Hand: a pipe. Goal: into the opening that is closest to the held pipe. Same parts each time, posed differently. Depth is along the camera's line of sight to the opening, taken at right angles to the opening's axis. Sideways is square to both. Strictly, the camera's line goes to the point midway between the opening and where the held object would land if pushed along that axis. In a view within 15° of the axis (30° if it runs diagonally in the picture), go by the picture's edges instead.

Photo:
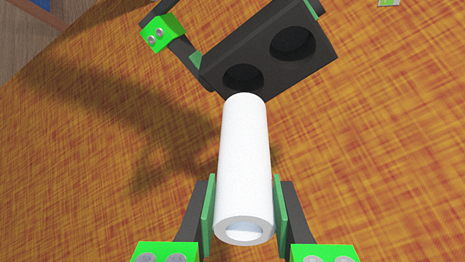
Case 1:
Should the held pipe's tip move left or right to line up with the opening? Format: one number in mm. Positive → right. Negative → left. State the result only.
-1
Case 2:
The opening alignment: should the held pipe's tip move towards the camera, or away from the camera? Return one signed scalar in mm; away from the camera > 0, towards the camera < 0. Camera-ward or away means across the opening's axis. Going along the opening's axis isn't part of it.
-2
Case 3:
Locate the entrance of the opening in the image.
[243, 82]
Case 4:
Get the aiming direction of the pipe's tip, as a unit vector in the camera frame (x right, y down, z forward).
[0.03, -0.67, 0.74]

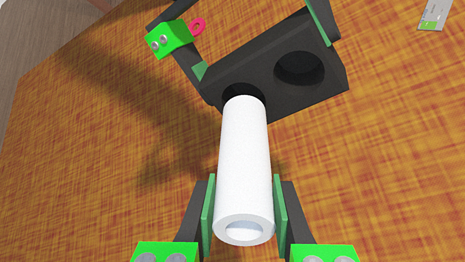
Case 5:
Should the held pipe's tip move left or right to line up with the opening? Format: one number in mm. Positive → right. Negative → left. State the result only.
-2
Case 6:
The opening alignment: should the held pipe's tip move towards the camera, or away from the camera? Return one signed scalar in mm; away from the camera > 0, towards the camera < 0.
-1
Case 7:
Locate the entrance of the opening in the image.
[243, 101]
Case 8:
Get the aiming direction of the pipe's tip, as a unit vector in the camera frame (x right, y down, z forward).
[0.03, -0.65, 0.76]

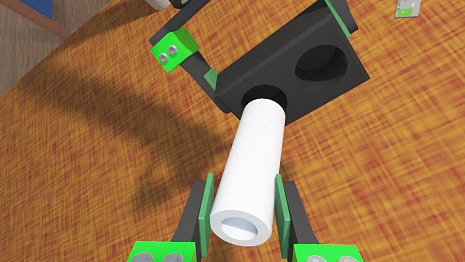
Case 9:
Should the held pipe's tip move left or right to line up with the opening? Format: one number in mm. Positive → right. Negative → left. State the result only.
1
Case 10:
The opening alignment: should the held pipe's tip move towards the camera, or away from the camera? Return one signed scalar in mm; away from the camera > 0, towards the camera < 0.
-5
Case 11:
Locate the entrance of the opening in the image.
[264, 104]
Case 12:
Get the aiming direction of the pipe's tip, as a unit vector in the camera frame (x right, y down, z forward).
[0.21, -0.61, 0.77]

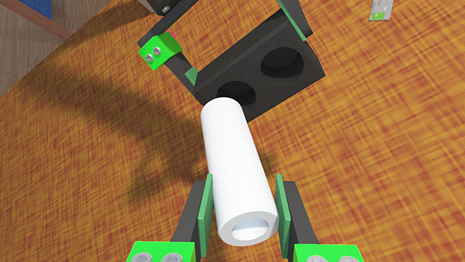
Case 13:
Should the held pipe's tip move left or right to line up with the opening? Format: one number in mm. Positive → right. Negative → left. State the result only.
9
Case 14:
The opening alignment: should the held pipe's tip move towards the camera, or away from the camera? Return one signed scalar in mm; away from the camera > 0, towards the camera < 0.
8
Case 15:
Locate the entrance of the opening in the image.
[236, 98]
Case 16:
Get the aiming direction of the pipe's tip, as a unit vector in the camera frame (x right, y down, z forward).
[-0.17, -0.62, 0.76]

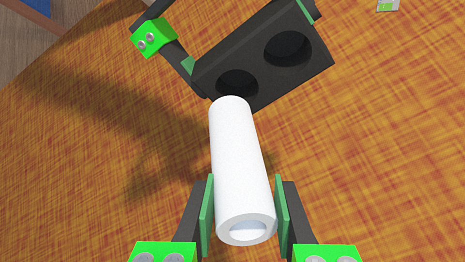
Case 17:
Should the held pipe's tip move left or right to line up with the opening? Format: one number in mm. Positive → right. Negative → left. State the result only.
4
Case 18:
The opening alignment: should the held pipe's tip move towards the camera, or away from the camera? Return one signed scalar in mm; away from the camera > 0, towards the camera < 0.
-5
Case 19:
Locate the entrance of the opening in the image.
[236, 89]
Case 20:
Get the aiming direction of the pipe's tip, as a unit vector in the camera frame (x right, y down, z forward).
[-0.10, -0.64, 0.76]

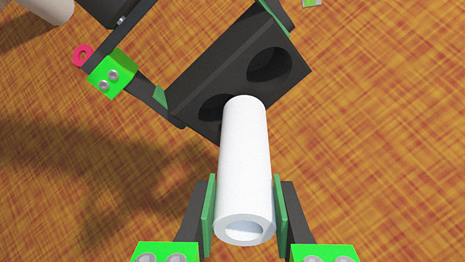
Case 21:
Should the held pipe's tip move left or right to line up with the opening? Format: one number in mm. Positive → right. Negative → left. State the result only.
-12
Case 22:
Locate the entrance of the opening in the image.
[221, 113]
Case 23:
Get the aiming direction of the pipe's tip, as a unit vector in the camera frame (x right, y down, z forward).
[0.03, -0.65, 0.76]
